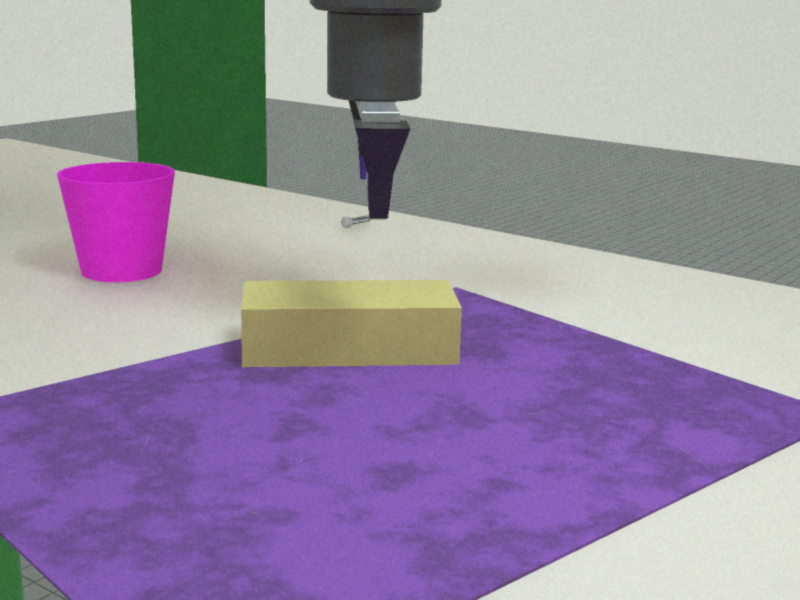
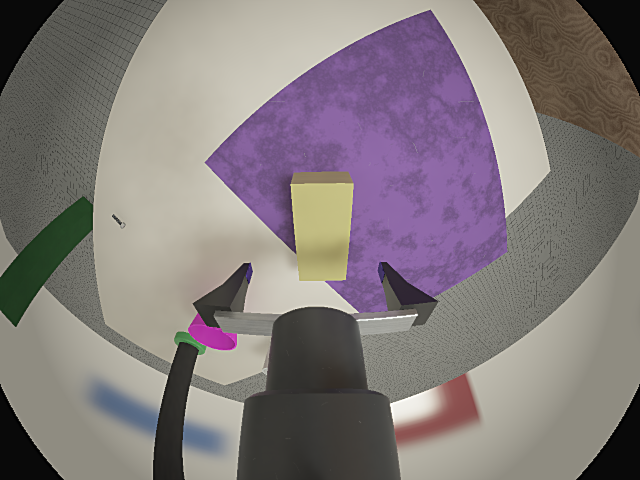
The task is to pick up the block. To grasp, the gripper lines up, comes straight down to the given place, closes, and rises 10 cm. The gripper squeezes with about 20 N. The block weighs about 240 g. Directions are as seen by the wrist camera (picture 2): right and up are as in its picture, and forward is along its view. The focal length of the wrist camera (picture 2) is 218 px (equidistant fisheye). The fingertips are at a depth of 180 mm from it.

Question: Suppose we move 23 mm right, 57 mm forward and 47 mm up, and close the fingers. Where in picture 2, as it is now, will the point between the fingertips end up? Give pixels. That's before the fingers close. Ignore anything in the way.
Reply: [337, 217]

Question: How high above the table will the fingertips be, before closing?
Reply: 20 mm

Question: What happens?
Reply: It's held firmly, and lifts cleanly.

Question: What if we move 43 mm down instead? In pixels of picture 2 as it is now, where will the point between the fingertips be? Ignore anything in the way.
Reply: [315, 316]

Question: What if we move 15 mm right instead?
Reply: [333, 267]

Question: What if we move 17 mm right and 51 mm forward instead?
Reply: [331, 261]

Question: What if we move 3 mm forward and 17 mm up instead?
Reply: [315, 247]

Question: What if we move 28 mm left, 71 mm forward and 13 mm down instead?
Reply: [292, 270]

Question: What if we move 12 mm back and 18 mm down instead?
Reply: [314, 292]

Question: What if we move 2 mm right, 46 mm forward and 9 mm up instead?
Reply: [317, 253]

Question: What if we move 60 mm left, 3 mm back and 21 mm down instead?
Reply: [245, 290]
